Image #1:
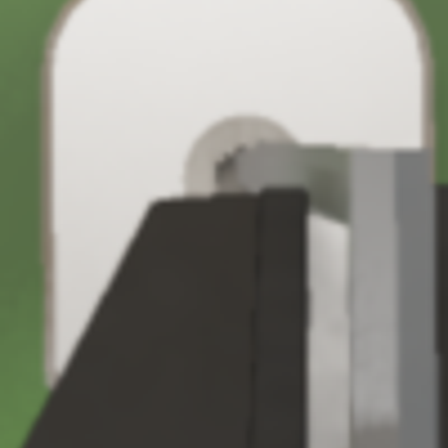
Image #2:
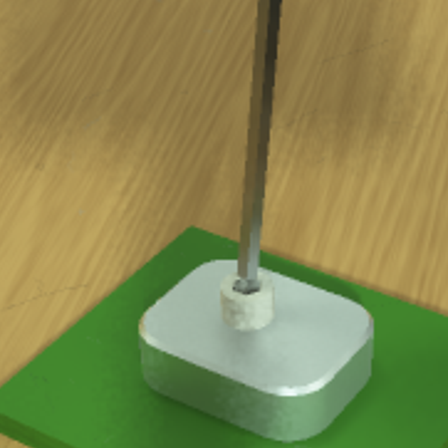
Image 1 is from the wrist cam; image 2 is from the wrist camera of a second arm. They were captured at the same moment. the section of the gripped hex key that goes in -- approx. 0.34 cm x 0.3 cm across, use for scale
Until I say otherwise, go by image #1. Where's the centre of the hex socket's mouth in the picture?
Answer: (246, 178)

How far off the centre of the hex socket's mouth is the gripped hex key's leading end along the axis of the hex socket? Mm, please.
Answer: 1.2 mm

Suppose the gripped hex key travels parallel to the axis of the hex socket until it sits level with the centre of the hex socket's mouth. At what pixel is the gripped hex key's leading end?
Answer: (260, 168)

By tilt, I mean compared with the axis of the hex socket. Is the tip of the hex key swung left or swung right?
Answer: It's swung left.

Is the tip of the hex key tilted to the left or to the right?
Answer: The tip is tilted to the left.

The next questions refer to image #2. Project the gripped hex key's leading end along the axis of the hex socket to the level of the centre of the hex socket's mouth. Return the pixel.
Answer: (247, 281)

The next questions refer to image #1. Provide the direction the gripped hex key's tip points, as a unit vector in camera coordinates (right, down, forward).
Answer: [-0.08, 0.10, 0.99]

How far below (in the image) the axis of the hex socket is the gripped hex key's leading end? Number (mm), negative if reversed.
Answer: -0.6

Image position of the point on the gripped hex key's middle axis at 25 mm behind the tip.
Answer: (289, 174)

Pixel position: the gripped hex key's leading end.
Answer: (260, 167)

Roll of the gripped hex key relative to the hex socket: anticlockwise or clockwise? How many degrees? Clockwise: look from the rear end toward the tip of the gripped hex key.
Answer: 0 degrees

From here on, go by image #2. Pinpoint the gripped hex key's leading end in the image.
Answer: (247, 274)

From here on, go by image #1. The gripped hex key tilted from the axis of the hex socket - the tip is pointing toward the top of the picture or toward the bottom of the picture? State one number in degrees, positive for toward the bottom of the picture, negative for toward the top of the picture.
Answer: -3

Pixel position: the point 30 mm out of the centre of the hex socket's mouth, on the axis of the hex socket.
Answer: (233, 159)

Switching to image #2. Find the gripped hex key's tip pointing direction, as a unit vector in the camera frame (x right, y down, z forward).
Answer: [-0.06, 0.73, 0.68]

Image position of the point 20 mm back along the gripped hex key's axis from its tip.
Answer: (257, 149)

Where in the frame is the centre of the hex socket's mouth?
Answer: (247, 285)
